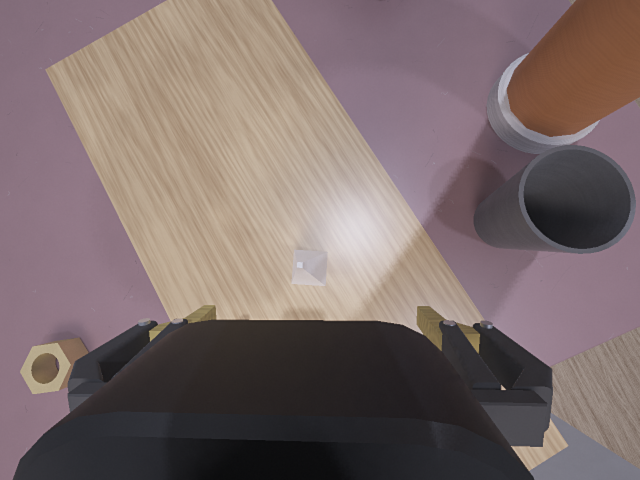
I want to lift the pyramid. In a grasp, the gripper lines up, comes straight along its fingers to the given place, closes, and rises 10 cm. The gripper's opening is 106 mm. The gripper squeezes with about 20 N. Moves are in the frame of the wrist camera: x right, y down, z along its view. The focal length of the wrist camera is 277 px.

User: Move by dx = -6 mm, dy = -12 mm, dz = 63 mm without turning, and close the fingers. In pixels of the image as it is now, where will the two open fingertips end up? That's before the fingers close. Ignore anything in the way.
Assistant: (239, 276) and (379, 276)

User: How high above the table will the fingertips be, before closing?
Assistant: 42 mm

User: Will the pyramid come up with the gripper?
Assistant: Yes.
